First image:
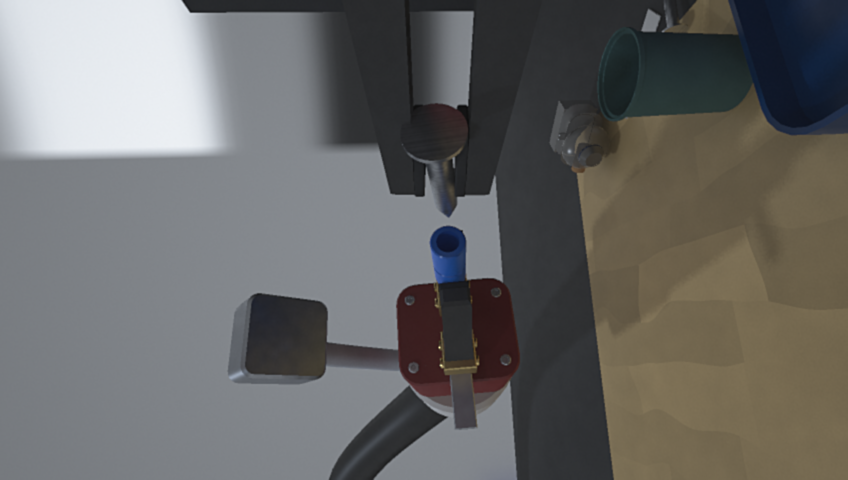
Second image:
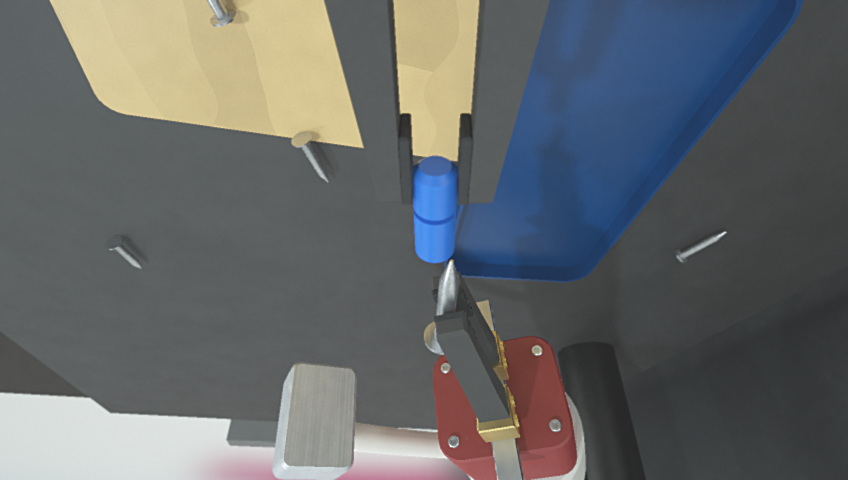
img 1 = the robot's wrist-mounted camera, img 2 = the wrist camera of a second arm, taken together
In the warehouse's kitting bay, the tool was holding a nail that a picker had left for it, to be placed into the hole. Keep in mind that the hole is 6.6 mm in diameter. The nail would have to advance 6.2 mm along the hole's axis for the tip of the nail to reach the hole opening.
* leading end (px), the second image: (451, 260)
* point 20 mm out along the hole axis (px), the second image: (434, 291)
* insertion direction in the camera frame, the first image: [0.08, 0.40, 0.91]
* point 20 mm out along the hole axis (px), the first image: (445, 207)
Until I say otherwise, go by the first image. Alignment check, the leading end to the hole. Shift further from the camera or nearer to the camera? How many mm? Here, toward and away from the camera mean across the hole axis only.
nearer, 5 mm
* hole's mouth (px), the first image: (447, 241)
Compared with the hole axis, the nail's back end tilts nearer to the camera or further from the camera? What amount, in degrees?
nearer, 3°
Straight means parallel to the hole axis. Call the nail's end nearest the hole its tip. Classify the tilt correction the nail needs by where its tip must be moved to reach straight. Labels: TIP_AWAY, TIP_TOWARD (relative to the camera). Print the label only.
TIP_TOWARD
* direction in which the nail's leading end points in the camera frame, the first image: [0.12, 0.36, 0.93]
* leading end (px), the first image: (448, 216)
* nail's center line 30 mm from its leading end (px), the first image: (438, 157)
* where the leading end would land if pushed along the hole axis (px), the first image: (449, 226)
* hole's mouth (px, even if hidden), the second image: (434, 248)
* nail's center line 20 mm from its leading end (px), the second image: (446, 303)
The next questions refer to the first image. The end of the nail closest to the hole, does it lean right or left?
It leans right.
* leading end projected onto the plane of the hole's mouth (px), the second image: (452, 246)
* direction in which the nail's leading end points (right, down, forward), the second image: [0.03, -0.69, -0.72]
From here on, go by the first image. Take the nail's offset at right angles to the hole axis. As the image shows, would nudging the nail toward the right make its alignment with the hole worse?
Yes
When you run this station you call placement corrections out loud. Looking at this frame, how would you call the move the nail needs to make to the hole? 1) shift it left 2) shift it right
1
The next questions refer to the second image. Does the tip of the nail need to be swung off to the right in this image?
No.
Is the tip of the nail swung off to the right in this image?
Yes.
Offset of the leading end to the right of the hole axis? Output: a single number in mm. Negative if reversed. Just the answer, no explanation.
5
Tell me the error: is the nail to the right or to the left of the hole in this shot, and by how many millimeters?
To the right, 5 millimeters
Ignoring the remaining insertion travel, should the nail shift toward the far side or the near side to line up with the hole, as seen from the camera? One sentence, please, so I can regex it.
It should shift toward the near side.
